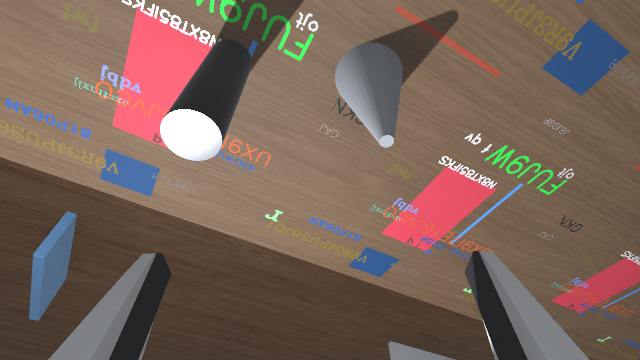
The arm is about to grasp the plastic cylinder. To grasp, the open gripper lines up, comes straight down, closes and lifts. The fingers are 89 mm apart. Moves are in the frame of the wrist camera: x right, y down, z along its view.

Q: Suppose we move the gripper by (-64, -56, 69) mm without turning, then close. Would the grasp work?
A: Yes.
